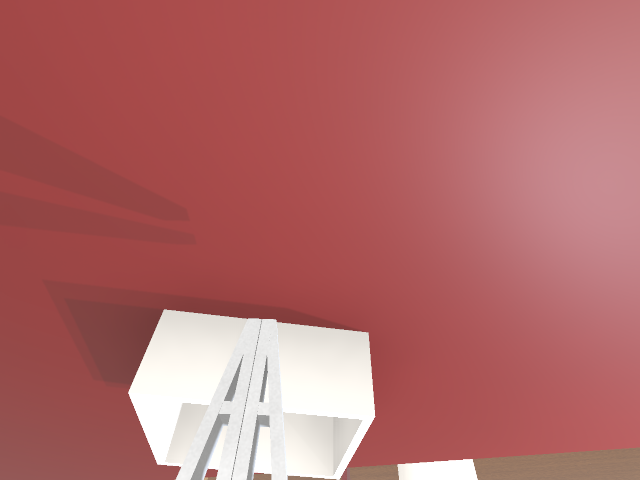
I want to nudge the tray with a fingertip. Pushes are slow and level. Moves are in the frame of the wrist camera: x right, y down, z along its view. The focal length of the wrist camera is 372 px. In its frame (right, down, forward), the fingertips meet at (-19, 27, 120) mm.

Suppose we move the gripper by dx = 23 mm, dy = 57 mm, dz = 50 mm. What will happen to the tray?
It slides, and turns clockwise by about 25° (seen from above).

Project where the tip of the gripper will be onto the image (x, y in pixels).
(330, 424)

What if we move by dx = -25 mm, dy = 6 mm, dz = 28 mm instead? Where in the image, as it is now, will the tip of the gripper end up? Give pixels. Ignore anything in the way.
(211, 322)
